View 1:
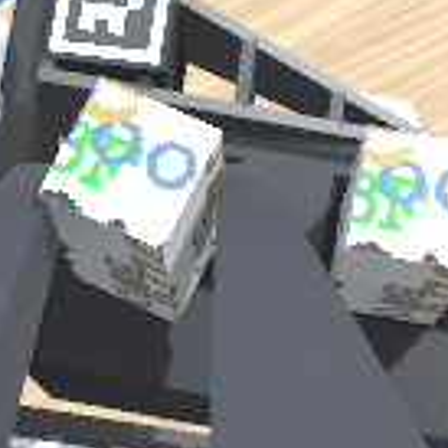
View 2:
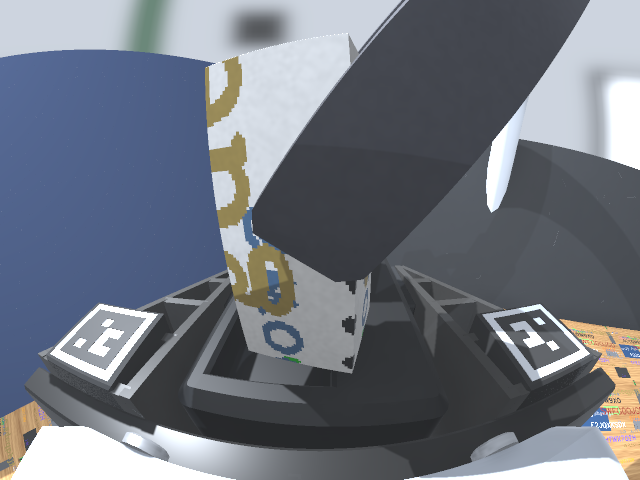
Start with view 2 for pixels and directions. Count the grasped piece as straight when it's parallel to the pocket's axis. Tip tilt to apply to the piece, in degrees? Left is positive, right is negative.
+3°
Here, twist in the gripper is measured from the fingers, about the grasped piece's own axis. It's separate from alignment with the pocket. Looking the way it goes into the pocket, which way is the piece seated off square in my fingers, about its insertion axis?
Clockwise
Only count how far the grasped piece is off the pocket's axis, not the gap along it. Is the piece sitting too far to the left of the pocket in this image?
No
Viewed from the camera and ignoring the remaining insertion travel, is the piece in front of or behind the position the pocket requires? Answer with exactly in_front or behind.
in_front
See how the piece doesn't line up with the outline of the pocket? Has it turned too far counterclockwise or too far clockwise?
clockwise
